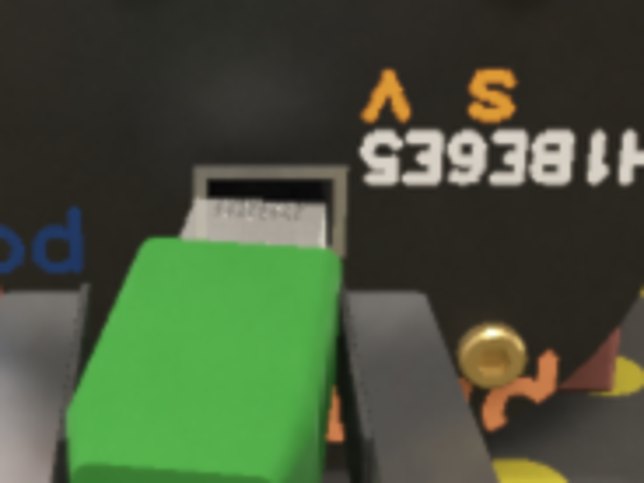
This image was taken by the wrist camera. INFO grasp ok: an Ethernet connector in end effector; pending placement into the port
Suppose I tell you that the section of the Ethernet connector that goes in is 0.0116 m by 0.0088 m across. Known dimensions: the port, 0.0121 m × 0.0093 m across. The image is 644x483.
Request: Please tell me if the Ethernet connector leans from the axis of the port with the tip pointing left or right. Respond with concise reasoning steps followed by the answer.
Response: Tip at [260, 234]
30 mm back along its center line: [213, 398]
If it were straight, that would be at [273, 403]
The difference has a component of 59.3 px left
At about 13.76 px/mm, that's 59.3 / 13.76 = 4.3 mm
Its rear end leans asin(4.3 / 30) = 8° that way, so its tip points right
Answer: Right
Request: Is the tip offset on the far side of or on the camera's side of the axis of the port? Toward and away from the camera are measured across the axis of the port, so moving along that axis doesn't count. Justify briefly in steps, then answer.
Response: Tip at [260, 234], port at [270, 212]
Gap along the axis ≈ 9.4 mm
Pushed straight in, it lands at [257, 194]
Its miss has a component of 19.4 px towards the camera
Scale that way ≈ 9.67 px/mm
Offset = 19.4 / 9.67 = 2.0 mm
Answer: Camera's side
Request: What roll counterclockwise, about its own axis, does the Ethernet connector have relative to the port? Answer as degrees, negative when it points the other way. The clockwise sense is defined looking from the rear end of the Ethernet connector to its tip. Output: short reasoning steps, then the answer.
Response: Across its tip, its midline runs from [196, 231] to [325, 238]
Matched to the port, that would run from [196, 231] to [325, 238]
So it's rolled about 0°
Answer: 0
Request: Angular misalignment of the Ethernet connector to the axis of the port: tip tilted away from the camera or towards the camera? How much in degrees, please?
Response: 1 degree away
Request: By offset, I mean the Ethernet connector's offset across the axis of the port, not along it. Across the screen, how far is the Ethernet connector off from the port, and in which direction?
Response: 1.1 mm to the left
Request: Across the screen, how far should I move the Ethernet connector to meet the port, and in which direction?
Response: 1.1 mm to the right
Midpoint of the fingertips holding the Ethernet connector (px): [213, 330]
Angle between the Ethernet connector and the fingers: 8 degrees
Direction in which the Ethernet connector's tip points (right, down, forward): [0.15, -0.40, 0.91]
